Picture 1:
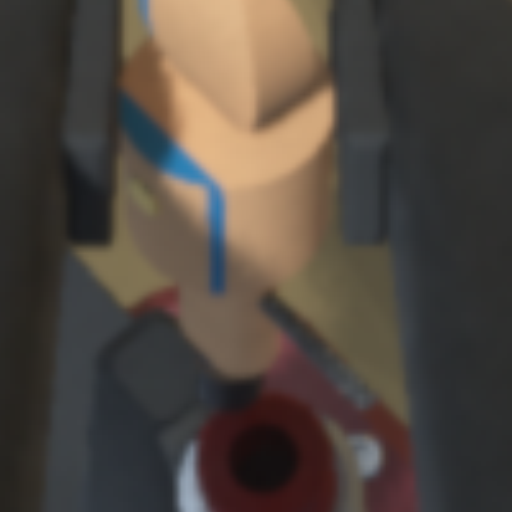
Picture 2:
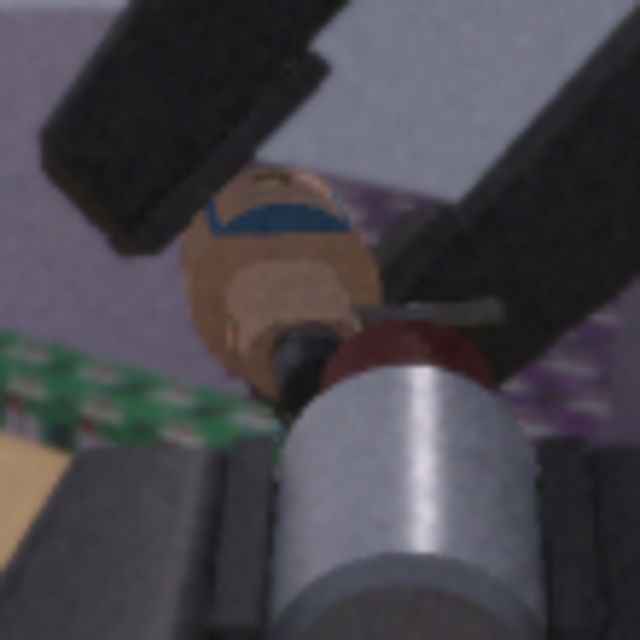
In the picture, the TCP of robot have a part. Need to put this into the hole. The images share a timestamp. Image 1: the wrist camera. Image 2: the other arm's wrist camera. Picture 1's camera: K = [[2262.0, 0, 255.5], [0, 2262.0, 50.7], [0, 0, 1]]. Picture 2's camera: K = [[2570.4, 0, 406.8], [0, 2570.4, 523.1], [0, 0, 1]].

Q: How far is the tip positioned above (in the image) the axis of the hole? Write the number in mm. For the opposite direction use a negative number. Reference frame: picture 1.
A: 3.8

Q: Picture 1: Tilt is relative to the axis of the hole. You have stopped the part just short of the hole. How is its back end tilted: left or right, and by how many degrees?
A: Right, 4°

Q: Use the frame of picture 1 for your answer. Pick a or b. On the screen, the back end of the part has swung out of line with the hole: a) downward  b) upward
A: b
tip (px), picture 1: (229, 384)
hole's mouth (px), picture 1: (263, 458)
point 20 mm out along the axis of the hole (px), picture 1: (241, 364)
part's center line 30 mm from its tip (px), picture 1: (226, 76)
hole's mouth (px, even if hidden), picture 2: (407, 394)
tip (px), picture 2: (320, 394)
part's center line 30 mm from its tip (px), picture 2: (268, 249)
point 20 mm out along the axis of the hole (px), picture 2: (407, 216)
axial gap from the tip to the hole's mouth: 2.1 mm
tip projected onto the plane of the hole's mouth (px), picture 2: (319, 415)
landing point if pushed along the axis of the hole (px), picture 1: (231, 394)

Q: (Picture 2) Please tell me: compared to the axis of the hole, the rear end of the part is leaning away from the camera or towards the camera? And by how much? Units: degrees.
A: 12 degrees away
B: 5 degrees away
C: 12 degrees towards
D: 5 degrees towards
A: A
